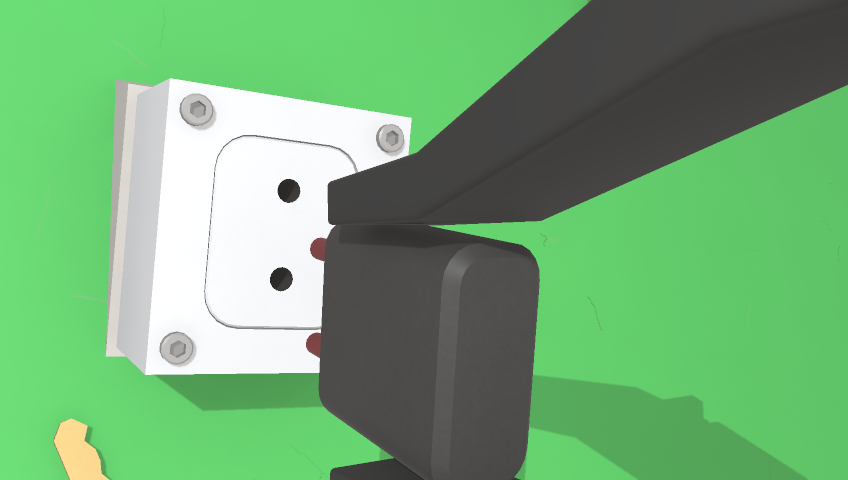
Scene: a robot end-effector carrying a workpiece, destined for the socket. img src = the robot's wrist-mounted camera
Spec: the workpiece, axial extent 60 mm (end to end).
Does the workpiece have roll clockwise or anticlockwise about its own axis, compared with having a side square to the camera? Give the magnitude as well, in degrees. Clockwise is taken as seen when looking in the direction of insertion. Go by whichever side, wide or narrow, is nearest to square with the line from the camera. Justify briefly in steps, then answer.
Across its tip, its midline runs from [314, 352] to [319, 237]
Square to the camera, that would run from [292, 349] to [341, 242]
So it's rolled about 24° anticlockwise
Final answer: anticlockwise, 24 degrees
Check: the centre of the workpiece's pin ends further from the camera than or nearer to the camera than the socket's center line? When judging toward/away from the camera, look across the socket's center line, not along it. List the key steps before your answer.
Tip at [317, 295], socket at [285, 235]
Gap along the axis ≈ 16.3 mm
Pushed straight in, it lands at [288, 287]
Its miss has a component of 14.4 px further from the camera
Scale that way ≈ 4.4 px/mm
Offset = 14.4 / 4.4 = 3.3 mm
Final answer: further
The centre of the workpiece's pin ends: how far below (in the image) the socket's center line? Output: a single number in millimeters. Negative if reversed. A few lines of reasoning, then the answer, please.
Tip at [317, 295], socket at [285, 235]
Gap along the axis ≈ 16.3 mm
Pushed straight in, it lands at [288, 287]
Its miss has a component of 50.3 px toward the bottom of the picture
Scale that way ≈ 4.66 px/mm
Offset = 50.3 / 4.66 = 10.8 mm
Final answer: 10.8
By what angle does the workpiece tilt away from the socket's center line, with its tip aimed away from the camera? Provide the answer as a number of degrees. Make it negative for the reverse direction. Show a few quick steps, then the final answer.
Tip at [317, 295]
50 mm back along its center line: [455, 356]
If it were straight, that would be at [448, 334]
The difference has a component of 11.7 px further from the camera
At about 5.72 px/mm, that's 11.7 / 5.72 = 2.0 mm
Its back end leans asin(2.0 / 50) = 2° that way, so its tip points nearer to the camera
Final answer: -2
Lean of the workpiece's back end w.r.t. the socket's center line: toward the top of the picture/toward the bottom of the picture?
down
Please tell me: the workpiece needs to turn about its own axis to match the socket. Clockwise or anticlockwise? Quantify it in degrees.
clockwise, 4 degrees
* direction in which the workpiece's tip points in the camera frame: [-0.52, -0.12, 0.85]
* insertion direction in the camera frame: [-0.50, -0.05, 0.87]
